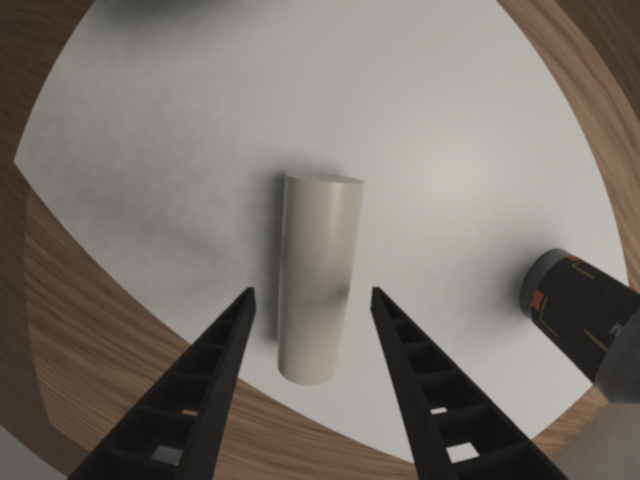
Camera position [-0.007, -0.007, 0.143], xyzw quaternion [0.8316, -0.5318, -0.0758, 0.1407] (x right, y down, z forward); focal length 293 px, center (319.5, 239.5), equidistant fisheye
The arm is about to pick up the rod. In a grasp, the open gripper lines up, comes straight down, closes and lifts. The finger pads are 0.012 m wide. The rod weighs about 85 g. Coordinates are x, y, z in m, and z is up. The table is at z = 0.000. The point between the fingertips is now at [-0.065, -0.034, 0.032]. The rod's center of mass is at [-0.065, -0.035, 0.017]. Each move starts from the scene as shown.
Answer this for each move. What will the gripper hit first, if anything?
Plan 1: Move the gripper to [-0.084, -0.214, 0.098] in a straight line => Nothing
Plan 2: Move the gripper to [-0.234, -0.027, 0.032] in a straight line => The rod
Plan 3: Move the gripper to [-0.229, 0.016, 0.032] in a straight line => The rod
